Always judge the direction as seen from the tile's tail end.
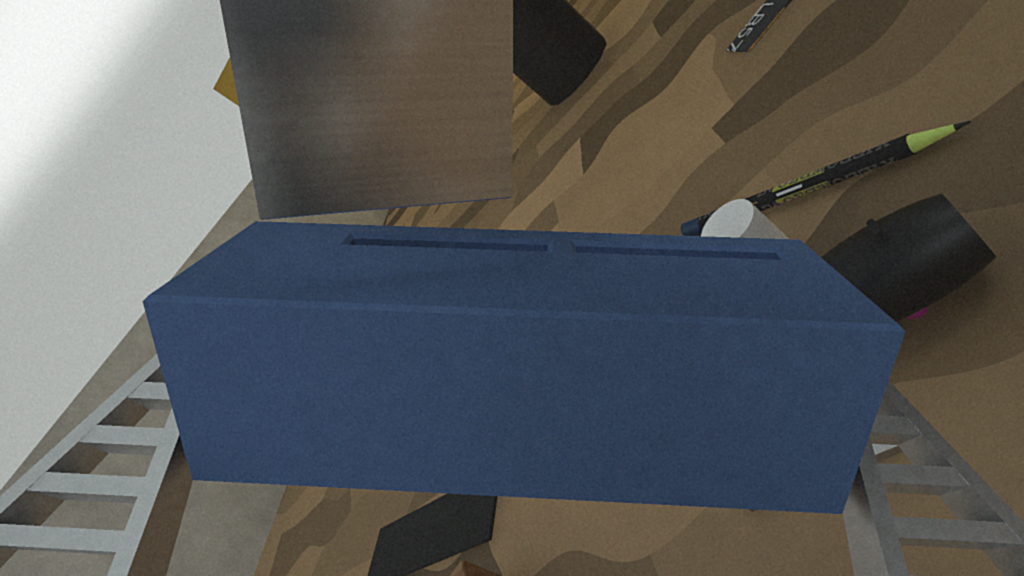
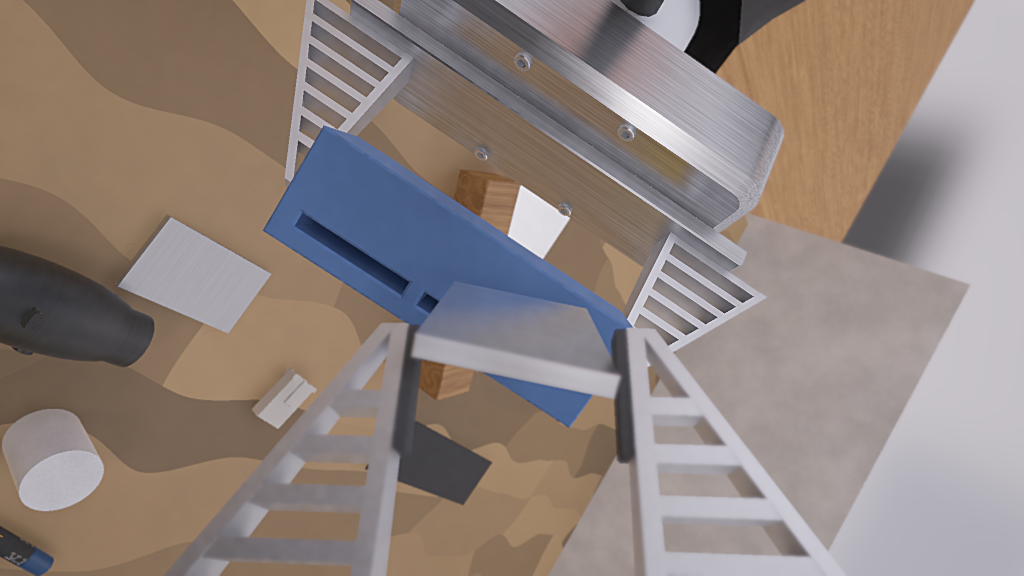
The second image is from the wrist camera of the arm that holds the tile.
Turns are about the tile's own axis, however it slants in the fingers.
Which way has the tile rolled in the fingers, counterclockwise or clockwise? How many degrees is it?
clockwise, 11 degrees
